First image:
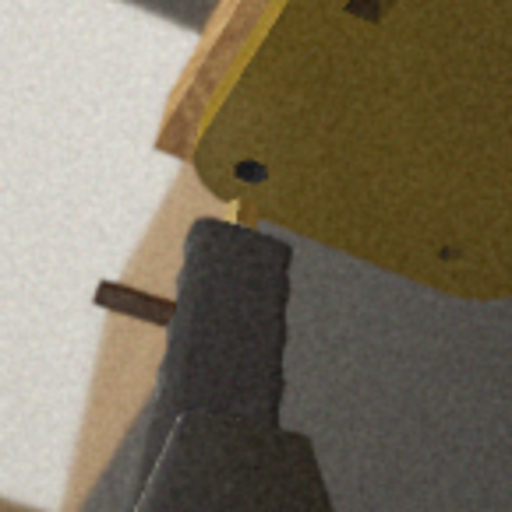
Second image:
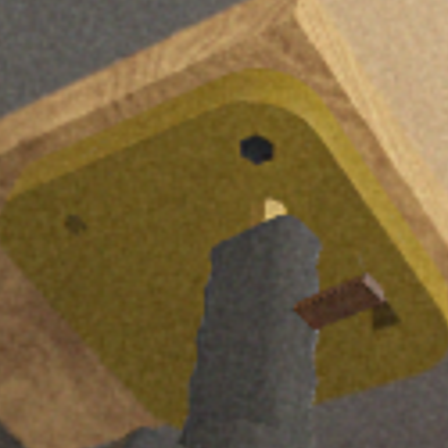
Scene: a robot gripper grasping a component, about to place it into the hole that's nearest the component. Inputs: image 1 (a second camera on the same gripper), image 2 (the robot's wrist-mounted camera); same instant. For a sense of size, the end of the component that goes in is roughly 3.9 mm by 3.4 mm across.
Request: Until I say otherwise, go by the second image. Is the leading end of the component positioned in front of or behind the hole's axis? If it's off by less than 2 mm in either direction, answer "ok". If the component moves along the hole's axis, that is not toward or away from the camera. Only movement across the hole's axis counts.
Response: ok
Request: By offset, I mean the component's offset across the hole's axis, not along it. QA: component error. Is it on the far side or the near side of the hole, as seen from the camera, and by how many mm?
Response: Far side, 1.2 mm
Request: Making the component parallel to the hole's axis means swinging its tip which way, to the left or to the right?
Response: Right
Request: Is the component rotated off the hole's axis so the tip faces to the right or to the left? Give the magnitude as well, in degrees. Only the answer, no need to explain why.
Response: 3 deg left
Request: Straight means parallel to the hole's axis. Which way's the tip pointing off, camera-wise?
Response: Toward the camera.
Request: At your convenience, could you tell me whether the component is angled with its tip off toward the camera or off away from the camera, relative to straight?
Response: Toward
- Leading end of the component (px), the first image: (242, 209)
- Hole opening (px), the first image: (250, 171)
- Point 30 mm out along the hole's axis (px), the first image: (211, 434)
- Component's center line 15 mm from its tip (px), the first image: (226, 333)
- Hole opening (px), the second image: (257, 149)
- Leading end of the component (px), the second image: (268, 210)
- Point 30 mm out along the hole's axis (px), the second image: (209, 389)
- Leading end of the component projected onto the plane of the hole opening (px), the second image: (276, 161)
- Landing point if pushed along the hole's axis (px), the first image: (250, 155)
